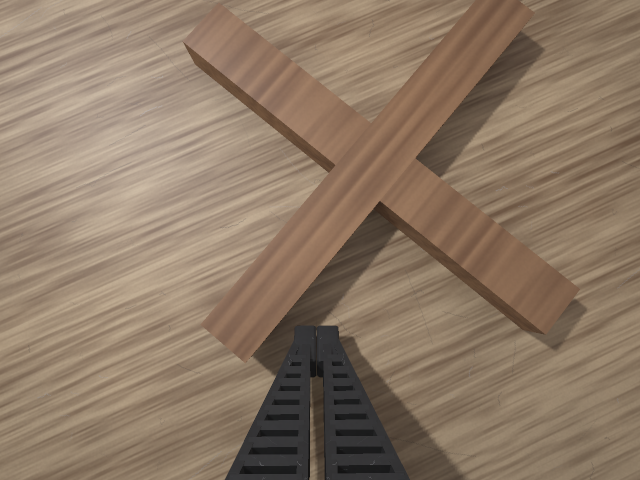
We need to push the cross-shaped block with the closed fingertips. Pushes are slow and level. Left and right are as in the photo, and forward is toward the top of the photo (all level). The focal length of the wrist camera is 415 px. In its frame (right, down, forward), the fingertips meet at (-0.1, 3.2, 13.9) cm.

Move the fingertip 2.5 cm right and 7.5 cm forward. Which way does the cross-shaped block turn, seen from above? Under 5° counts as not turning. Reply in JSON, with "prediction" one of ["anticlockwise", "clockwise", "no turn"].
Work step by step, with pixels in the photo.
The push goes from (316, 333) to (386, 118).
In the photo, it goes mostly up.
The center of mass is at (372, 167).
The push's line passes through the center of mass.
Pushing up, through the center of mass, slides it with almost no turn.
Answer: {"prediction": "no turn"}
